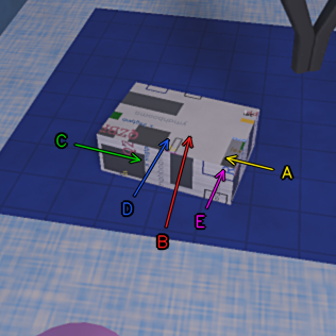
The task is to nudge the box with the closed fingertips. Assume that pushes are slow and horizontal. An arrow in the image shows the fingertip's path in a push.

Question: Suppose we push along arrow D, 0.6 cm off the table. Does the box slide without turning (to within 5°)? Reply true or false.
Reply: false

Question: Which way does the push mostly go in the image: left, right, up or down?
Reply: up

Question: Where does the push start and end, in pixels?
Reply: From (134, 195) to (167, 140)
